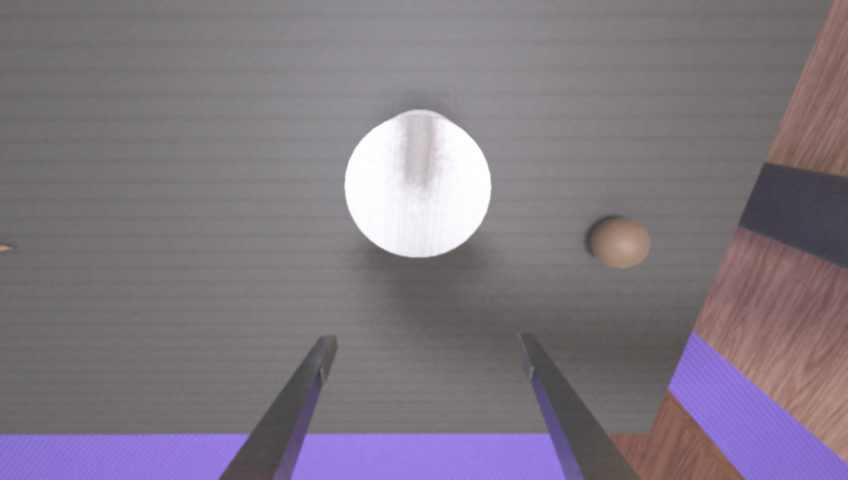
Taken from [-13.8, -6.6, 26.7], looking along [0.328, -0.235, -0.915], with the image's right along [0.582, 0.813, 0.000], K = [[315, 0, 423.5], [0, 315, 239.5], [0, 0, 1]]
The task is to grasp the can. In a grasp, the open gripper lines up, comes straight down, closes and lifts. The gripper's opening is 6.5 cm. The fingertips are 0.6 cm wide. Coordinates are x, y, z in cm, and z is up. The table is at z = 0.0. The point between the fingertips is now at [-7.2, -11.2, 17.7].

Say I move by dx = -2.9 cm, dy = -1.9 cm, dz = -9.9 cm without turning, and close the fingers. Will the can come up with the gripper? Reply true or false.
false

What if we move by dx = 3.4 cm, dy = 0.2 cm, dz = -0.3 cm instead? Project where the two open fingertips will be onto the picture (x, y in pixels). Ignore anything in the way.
[400, 387] and [560, 385]

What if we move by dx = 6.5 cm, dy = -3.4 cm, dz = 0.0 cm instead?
[376, 465] and [519, 464]

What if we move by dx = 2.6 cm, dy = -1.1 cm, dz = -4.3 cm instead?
[375, 324] and [499, 323]

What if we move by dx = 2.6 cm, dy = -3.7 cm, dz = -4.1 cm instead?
[337, 350] and [458, 349]

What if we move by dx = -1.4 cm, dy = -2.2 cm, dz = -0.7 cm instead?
[275, 332] and [443, 331]

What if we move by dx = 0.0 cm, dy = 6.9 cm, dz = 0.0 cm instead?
[502, 240] and [711, 238]

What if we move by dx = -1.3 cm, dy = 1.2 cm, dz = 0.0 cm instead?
[336, 301] and [526, 299]

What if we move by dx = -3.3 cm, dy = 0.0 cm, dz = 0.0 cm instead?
[270, 277] and [467, 276]
